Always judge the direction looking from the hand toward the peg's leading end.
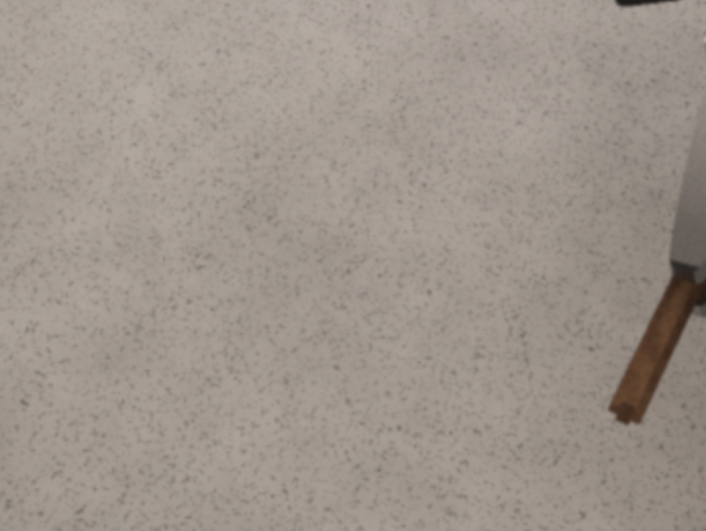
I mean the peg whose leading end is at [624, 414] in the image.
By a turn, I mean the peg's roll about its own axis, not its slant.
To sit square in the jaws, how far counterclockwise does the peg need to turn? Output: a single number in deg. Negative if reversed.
-17

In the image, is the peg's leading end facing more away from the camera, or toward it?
toward

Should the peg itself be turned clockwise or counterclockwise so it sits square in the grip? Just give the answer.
clockwise
